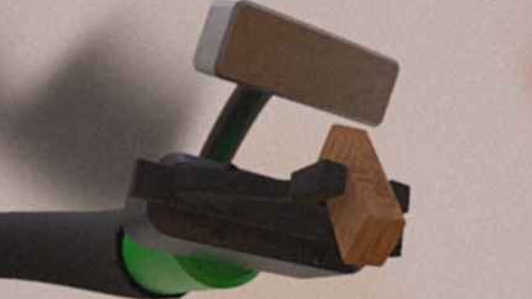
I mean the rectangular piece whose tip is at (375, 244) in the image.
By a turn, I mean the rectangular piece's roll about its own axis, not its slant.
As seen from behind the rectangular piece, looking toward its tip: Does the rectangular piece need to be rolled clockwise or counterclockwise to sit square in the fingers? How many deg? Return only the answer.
10 degrees counterclockwise
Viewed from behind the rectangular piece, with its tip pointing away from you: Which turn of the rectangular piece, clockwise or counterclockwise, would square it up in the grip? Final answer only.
Counterclockwise
